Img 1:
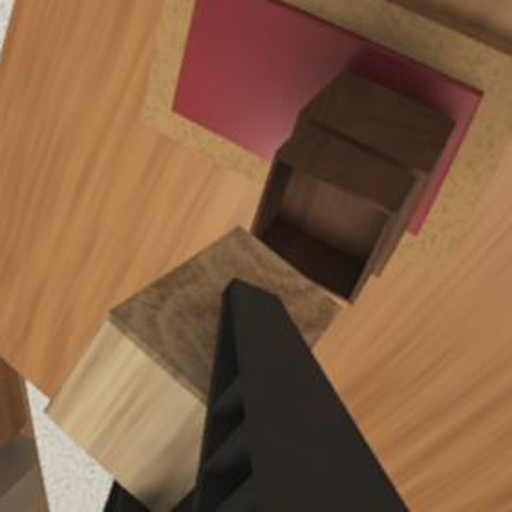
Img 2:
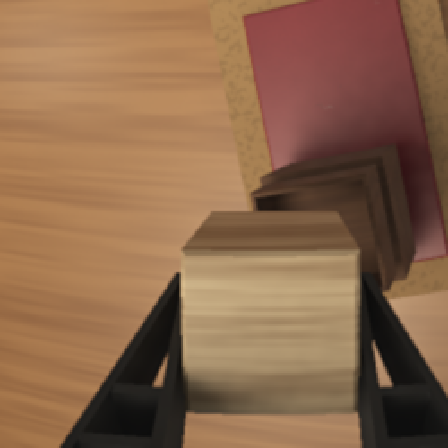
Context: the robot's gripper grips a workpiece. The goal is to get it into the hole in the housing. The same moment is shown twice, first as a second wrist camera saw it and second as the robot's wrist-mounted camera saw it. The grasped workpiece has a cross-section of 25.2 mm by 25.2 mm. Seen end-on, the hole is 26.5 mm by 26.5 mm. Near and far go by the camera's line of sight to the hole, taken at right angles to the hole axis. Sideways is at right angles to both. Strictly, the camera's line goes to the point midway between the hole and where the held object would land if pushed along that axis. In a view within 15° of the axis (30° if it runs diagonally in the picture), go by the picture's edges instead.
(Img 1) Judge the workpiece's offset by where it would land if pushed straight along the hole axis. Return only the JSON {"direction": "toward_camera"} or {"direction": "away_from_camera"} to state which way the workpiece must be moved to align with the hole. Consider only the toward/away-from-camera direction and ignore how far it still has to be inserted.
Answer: {"direction": "toward_camera"}
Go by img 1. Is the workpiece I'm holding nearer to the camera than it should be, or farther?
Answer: It's farther than it should be.
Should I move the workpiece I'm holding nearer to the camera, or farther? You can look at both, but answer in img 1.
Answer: I should move it nearer.
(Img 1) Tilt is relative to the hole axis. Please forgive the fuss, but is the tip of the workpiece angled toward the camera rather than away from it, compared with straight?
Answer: No
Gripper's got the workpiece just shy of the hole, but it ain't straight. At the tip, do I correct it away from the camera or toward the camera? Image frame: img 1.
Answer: Toward
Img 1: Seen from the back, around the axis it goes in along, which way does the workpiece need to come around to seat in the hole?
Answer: Counterclockwise
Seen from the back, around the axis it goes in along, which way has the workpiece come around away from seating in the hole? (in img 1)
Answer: Clockwise
